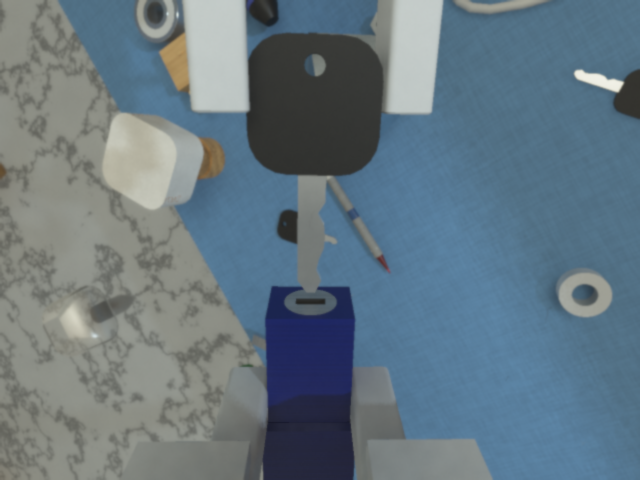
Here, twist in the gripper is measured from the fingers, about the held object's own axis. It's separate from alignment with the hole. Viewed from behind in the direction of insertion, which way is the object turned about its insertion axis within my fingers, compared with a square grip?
Clockwise
